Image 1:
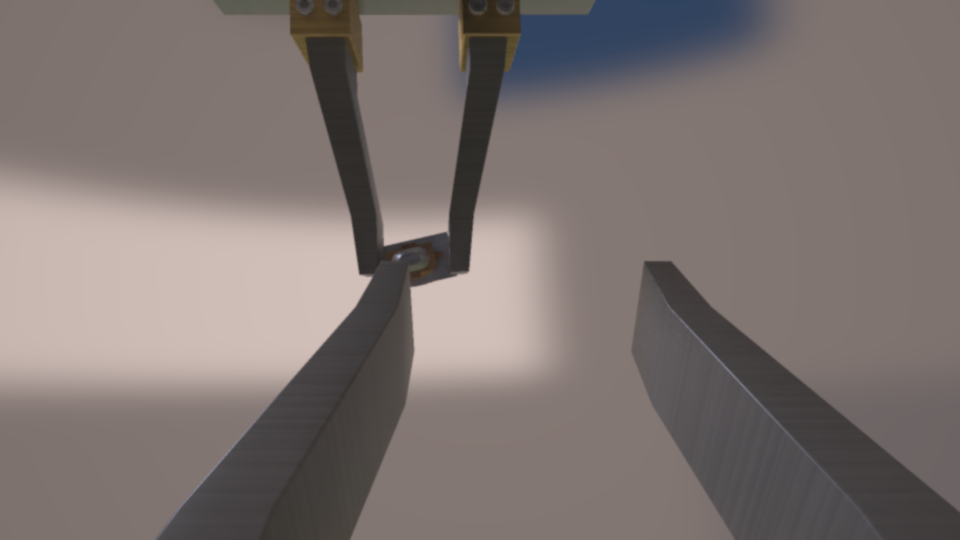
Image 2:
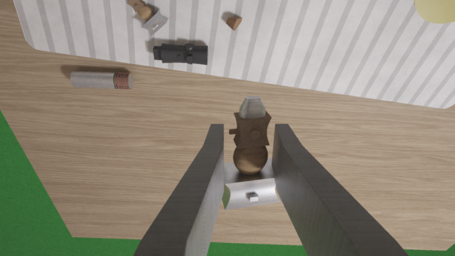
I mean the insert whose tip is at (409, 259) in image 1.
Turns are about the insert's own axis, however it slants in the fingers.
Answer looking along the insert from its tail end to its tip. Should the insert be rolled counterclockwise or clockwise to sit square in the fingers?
counterclockwise

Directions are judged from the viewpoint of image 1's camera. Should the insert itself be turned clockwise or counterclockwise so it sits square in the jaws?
clockwise
